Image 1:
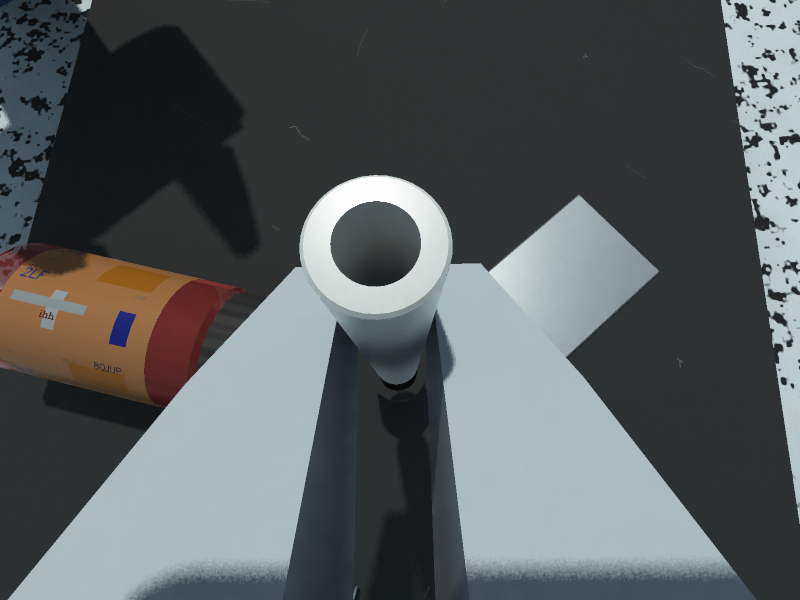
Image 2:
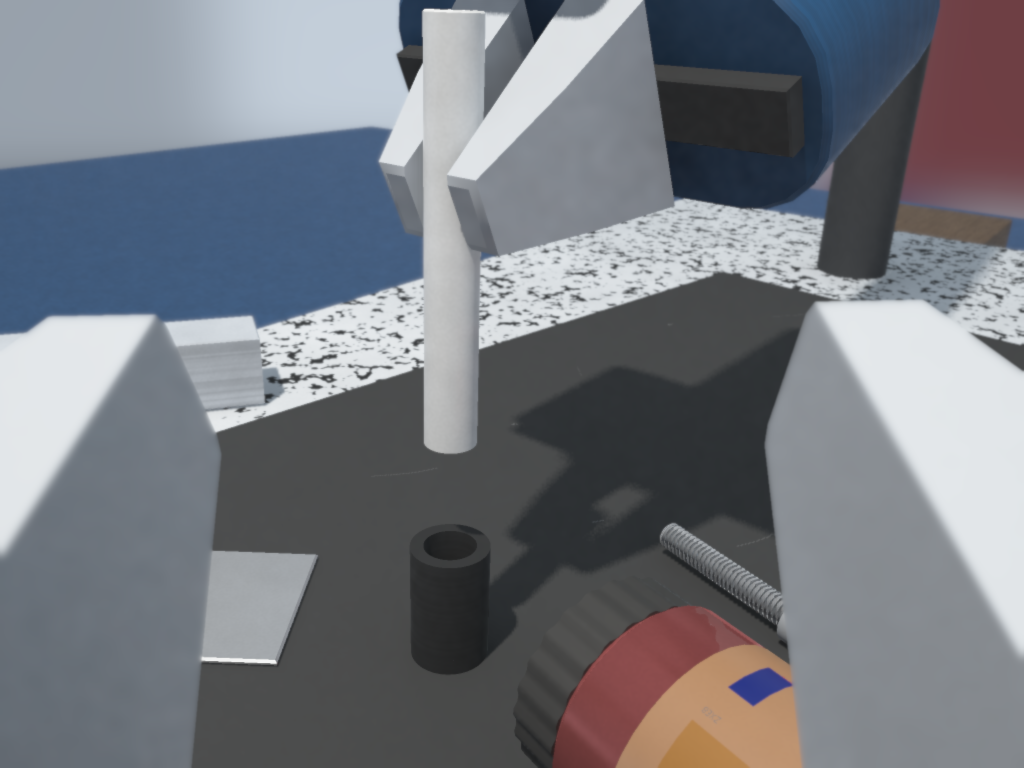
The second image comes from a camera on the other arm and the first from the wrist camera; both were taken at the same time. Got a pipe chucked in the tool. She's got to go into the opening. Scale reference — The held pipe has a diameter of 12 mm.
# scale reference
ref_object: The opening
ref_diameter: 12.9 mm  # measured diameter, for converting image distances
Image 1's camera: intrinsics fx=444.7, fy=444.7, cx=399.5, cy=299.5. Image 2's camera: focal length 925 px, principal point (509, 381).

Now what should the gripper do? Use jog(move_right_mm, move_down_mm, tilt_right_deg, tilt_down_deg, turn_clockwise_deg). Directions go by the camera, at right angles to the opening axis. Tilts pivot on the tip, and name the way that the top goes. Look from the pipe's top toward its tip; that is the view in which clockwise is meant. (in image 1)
jog(0.0, 0.2, 0, 0, 0)
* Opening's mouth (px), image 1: (397, 371)
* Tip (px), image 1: (396, 362)
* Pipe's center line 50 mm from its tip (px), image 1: (391, 331)
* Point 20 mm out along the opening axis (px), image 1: (396, 365)
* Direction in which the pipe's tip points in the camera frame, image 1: [0.01, 0.24, 0.97]
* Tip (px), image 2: (450, 441)
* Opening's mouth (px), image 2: (450, 545)
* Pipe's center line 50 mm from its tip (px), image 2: (452, 224)
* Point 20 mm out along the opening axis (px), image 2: (450, 470)
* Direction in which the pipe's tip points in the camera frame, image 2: [-0.03, 0.93, 0.38]
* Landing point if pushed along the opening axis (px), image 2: (449, 545)
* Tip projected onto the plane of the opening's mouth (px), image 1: (397, 370)
